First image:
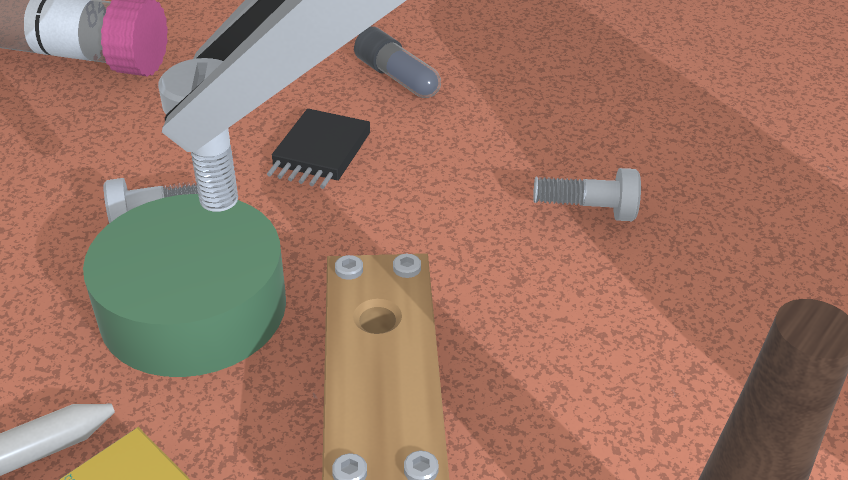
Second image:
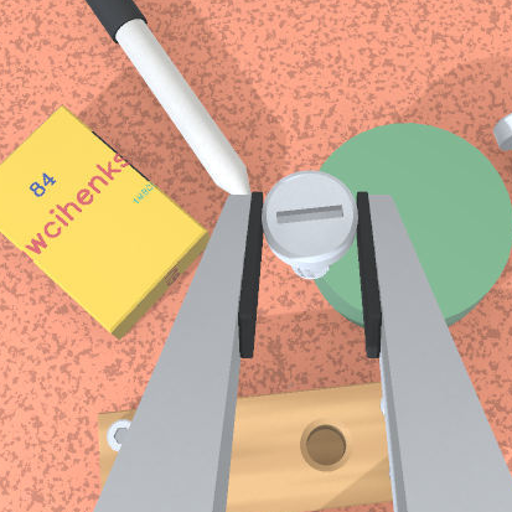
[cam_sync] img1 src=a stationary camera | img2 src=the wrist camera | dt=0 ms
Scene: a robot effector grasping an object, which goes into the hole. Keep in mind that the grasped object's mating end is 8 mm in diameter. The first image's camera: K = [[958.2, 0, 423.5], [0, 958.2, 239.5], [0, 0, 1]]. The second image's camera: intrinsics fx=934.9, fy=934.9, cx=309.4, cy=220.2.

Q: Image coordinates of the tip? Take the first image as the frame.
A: (219, 200)
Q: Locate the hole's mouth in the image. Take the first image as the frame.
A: (377, 315)
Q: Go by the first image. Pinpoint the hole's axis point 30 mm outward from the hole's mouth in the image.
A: (375, 217)
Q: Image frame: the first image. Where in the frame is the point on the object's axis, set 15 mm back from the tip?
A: (209, 140)
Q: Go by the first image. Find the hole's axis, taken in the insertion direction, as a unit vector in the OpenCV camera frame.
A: [-0.02, 0.75, 0.66]
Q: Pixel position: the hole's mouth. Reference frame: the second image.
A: (326, 444)
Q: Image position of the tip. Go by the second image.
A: (310, 259)
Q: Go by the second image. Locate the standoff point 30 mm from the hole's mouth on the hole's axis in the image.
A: (328, 436)
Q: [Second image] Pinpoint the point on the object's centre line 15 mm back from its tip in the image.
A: (310, 238)
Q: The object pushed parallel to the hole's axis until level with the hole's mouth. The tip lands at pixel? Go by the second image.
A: (310, 297)
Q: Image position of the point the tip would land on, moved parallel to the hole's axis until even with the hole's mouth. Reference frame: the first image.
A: (238, 319)
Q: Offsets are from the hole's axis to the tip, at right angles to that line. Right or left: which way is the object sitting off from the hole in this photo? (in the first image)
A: left
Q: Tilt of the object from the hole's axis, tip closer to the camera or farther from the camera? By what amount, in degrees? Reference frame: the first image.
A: 0°
